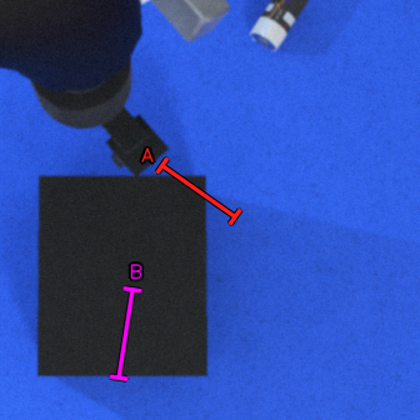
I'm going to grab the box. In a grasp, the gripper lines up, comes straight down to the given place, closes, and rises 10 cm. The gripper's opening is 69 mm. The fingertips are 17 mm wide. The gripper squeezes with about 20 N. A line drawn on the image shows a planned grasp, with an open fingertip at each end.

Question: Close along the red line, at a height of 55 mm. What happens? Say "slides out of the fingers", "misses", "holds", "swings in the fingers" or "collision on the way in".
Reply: slides out of the fingers
